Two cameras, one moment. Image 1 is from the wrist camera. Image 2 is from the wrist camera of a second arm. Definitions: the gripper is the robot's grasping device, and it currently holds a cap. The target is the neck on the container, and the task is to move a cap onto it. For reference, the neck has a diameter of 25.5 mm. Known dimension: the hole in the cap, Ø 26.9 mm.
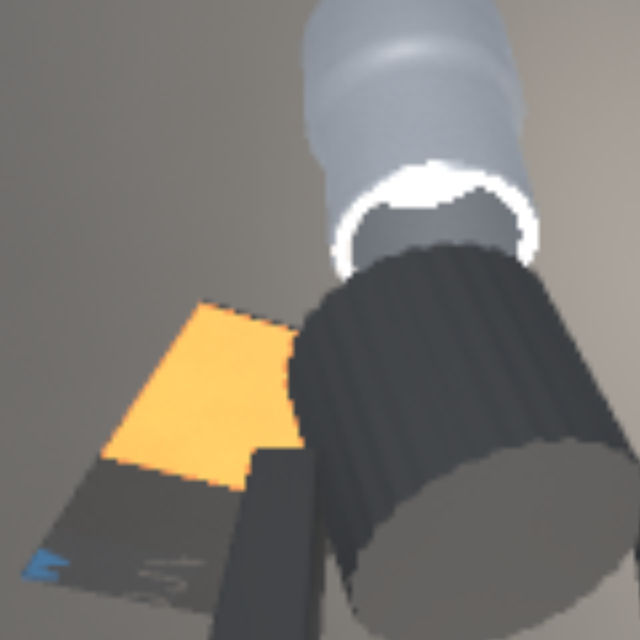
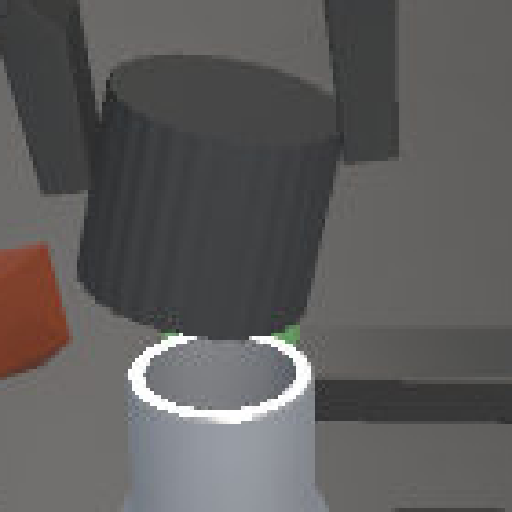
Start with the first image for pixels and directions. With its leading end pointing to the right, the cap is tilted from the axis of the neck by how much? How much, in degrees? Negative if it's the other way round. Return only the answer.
-12
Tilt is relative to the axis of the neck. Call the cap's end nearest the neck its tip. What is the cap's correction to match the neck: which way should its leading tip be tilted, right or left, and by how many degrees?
Right, 12 degrees
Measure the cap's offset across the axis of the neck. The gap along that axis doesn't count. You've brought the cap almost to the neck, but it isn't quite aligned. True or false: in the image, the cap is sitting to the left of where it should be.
True
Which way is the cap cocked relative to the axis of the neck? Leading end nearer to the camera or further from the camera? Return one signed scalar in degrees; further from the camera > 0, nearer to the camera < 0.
1
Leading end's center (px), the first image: (420, 346)
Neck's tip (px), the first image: (436, 245)
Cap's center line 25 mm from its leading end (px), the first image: (497, 534)
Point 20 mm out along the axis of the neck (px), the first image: (457, 378)
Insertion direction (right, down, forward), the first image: [-0.11, -0.60, 0.80]
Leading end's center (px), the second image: (191, 285)
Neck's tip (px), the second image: (219, 372)
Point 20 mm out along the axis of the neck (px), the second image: (216, 239)
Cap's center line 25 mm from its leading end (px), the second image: (224, 111)
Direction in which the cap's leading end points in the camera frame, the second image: [-0.14, 0.89, 0.44]
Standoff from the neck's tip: 0.0139 m
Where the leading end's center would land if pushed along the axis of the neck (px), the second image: (194, 378)
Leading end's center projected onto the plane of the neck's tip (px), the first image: (408, 256)
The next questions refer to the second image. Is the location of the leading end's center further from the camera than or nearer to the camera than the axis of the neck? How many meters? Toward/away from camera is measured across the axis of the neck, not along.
Nearer, 0.0013 m
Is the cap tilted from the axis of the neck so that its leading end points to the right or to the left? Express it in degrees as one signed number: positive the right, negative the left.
-12
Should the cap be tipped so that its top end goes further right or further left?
left
